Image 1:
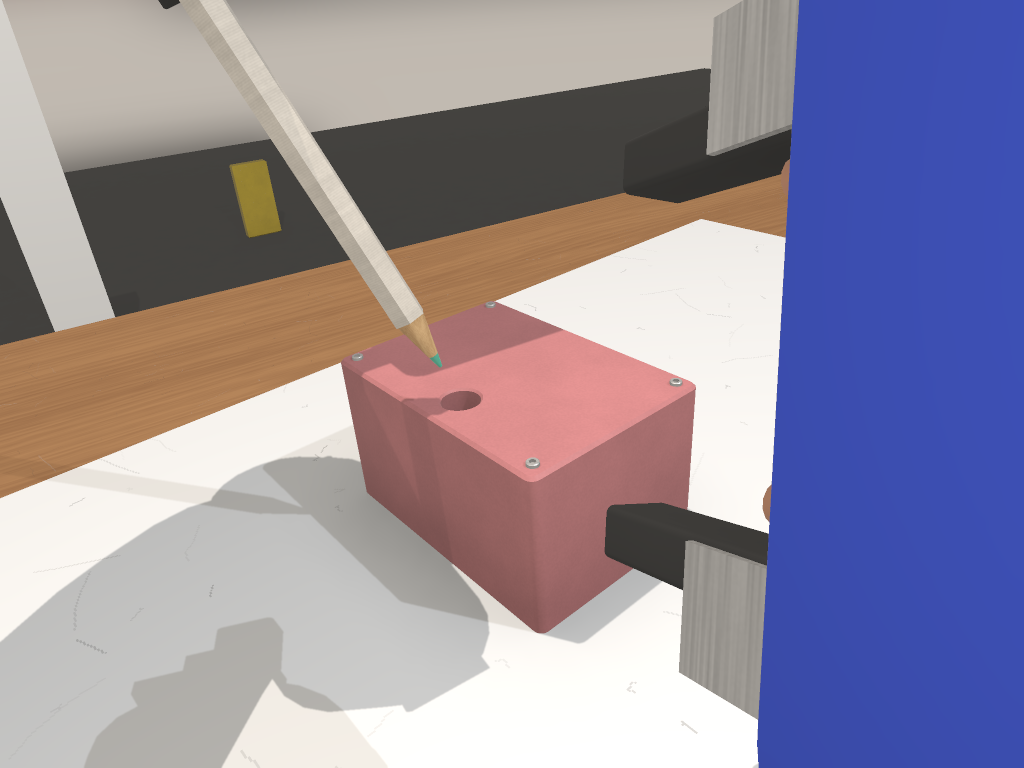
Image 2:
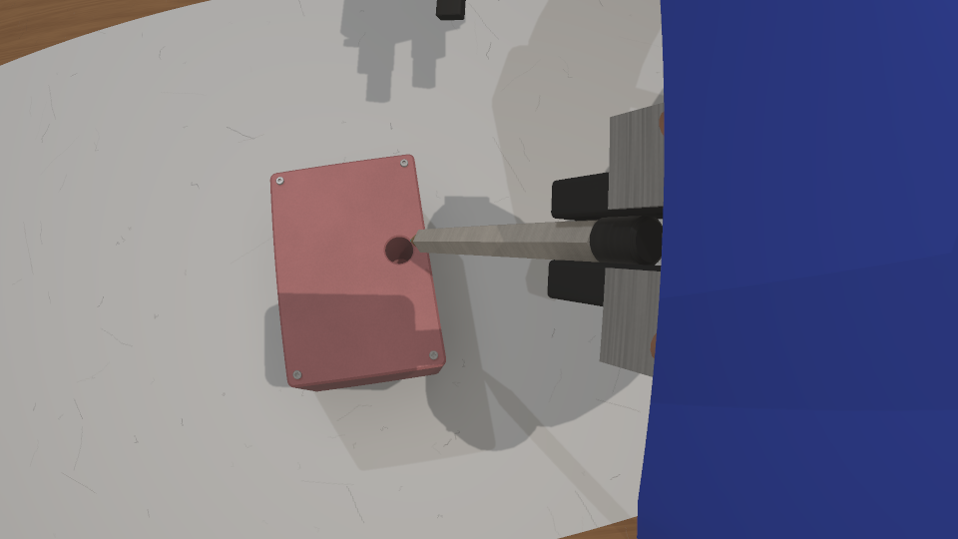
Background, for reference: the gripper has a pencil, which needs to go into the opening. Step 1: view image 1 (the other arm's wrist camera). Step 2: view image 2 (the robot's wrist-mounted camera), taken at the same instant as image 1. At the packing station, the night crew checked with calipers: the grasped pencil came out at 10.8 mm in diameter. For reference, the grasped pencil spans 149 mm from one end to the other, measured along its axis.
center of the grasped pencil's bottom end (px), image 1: (440, 366)
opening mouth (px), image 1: (460, 399)
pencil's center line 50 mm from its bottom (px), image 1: (350, 226)
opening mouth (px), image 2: (399, 249)
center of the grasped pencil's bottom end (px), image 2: (411, 240)
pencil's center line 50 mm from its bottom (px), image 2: (455, 240)
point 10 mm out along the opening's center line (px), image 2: (398, 243)
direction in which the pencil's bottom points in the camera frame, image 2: [-0.44, -0.05, 0.90]
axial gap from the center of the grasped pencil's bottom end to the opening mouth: 13.9 mm
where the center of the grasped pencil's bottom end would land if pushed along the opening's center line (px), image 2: (411, 249)
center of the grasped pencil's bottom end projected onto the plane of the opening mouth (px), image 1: (445, 404)
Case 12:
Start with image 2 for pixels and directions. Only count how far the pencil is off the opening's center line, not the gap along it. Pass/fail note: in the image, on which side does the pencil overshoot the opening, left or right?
Right
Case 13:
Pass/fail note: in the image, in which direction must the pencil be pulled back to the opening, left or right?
Left
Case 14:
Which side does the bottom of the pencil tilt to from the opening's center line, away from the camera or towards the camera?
away
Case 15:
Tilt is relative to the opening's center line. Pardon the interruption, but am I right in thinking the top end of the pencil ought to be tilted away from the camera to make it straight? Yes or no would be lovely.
Yes
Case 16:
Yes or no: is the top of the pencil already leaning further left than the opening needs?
no
